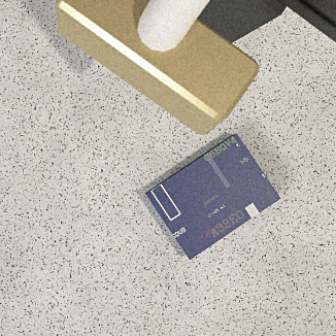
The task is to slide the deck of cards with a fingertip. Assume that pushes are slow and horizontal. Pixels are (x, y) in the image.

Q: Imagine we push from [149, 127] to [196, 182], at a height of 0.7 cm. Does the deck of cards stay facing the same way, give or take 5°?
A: Yes.
